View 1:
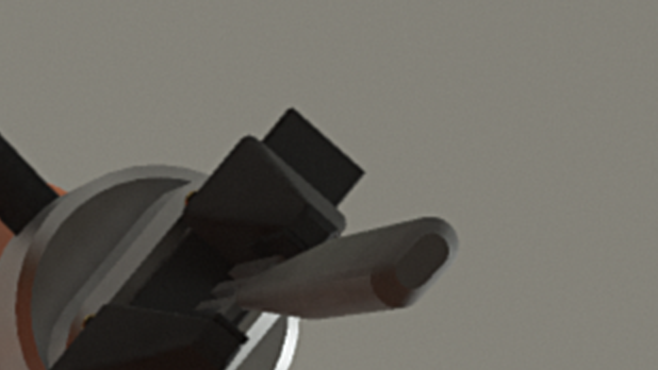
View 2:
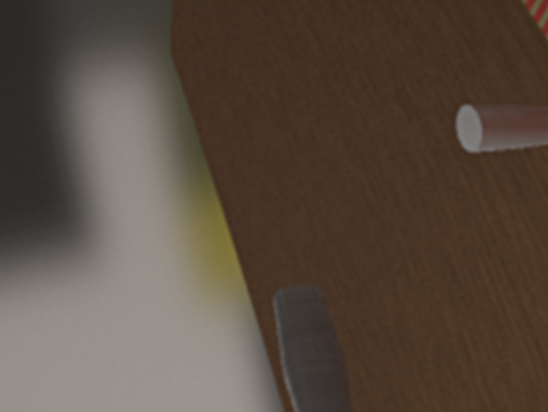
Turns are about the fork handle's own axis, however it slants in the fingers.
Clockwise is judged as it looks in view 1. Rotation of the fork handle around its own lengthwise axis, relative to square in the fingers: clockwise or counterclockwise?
clockwise

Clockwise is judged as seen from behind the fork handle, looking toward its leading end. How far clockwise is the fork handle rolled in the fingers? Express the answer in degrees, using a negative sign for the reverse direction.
-4

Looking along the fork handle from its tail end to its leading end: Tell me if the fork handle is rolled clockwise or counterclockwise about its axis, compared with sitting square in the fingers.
counterclockwise
